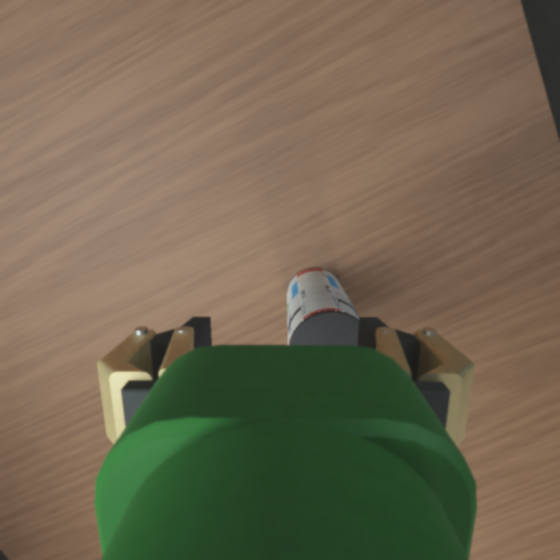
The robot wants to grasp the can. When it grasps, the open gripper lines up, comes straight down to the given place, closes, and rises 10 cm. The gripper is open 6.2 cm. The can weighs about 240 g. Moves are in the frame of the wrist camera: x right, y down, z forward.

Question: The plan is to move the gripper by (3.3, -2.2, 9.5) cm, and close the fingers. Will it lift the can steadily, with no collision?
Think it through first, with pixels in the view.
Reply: Open fingertips: (285, 287) and (375, 287)
Their height above the table: 9.9 cm
Way in: clear.
The fingers overlap it by 3.5 cm from their tips.
They meet a corner or a slope.
That's too steep for friction to hold.
Answer: No
